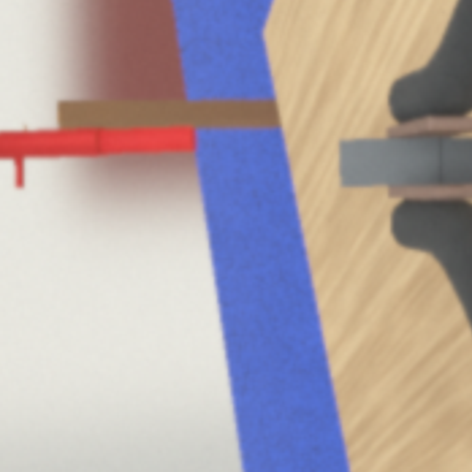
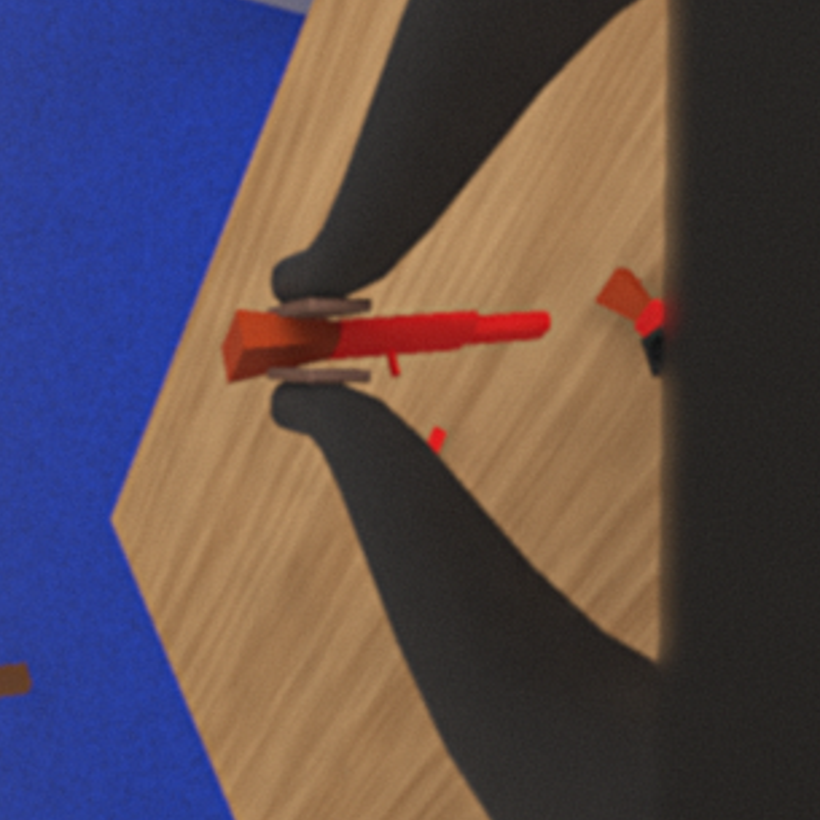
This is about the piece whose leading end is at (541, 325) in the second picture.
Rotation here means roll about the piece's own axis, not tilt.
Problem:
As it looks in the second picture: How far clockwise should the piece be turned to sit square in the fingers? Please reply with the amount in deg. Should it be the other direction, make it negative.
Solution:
25
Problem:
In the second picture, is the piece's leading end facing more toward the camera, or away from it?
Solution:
Away
